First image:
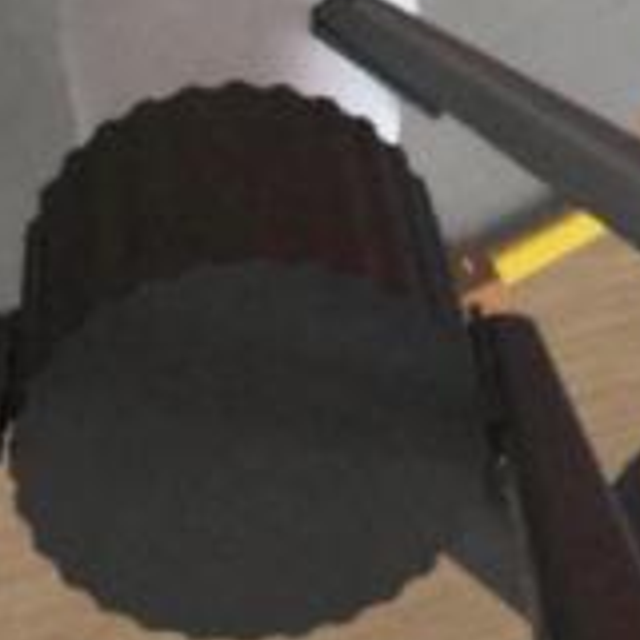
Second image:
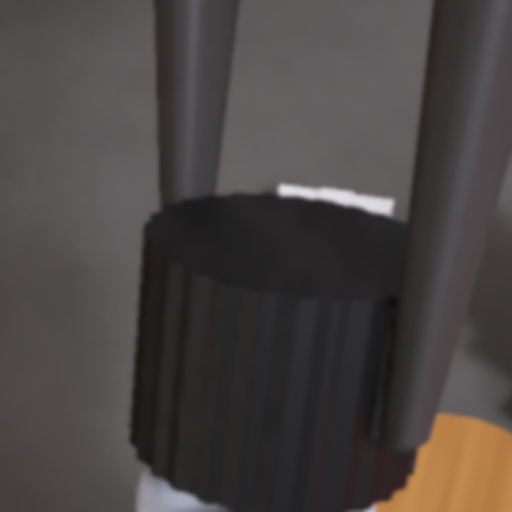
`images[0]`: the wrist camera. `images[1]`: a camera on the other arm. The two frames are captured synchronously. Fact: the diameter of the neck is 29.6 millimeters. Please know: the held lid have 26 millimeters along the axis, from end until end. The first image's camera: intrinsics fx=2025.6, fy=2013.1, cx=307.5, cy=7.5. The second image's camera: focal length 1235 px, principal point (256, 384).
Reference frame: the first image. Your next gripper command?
Swing the held lid's rear end 3° left and 5° away from the camera, pivoting on its leading end. Shift the held lid 3 mm away from the camera. Then guide it straight on.
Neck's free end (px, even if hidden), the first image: (236, 251)
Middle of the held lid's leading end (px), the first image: (233, 263)
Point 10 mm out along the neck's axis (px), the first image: (235, 326)
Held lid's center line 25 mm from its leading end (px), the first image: (251, 452)
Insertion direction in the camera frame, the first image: [-0.02, -0.52, 0.86]
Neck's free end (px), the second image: (255, 485)
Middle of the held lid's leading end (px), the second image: (272, 442)
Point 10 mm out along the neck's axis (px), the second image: (255, 413)
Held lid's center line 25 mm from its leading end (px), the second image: (297, 249)
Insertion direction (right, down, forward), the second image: [0.00, 0.90, 0.44]
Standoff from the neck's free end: 5 mm
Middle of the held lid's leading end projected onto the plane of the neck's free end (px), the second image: (272, 478)
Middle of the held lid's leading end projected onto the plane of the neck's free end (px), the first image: (234, 226)
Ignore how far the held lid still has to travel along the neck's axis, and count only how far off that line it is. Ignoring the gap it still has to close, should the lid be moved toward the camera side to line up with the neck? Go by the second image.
Yes
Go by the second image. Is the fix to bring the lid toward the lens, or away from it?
Toward the lens, 2 mm.
